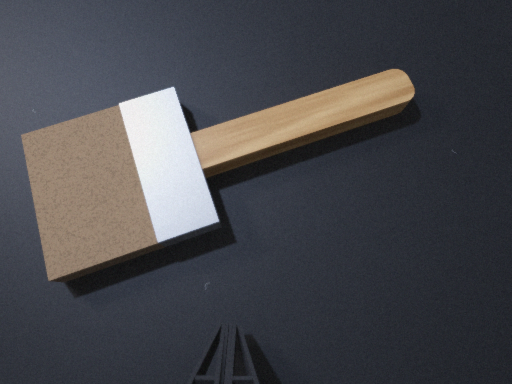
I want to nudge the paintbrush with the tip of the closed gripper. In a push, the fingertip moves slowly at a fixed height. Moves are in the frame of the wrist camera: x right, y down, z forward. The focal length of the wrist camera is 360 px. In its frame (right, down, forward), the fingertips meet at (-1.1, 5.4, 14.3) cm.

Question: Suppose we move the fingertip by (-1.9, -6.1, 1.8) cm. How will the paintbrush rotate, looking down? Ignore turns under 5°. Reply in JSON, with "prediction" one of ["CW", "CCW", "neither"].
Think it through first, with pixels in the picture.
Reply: The push goes from (229, 329) to (190, 178).
In the picture, it goes mostly up.
The center of mass is at (184, 160).
The push's line passes through the center of mass.
Pushing up, through the center of mass, slides it with almost no turn.
Answer: {"prediction": "neither"}
